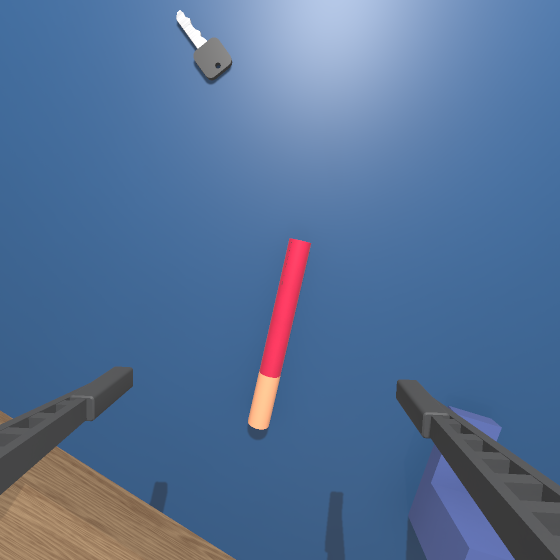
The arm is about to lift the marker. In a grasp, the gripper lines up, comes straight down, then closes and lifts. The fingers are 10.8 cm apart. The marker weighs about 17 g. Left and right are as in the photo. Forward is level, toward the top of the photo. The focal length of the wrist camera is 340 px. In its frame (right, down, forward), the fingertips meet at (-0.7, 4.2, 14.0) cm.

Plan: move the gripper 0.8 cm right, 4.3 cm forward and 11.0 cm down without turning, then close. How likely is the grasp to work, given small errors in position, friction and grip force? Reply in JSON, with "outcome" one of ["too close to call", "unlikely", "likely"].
{"outcome": "likely"}

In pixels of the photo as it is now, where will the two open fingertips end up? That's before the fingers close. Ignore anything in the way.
(212, 262) and (361, 267)

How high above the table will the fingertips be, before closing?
0.7 cm

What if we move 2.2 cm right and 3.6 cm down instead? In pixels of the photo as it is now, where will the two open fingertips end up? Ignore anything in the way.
(206, 351) and (417, 360)

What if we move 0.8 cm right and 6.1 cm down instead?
(195, 338) and (378, 346)
